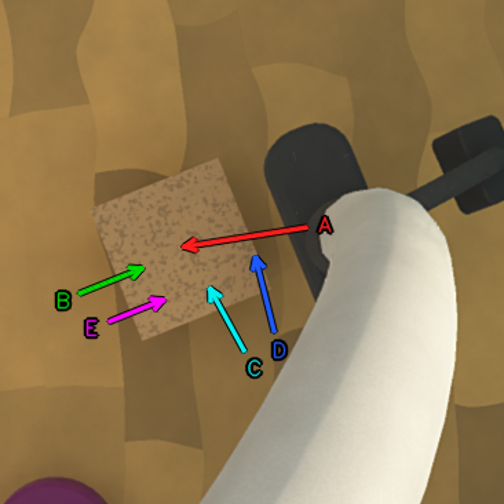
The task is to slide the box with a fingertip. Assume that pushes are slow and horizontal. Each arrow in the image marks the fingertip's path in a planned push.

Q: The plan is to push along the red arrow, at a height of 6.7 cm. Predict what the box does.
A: It slides along with almost no turn.
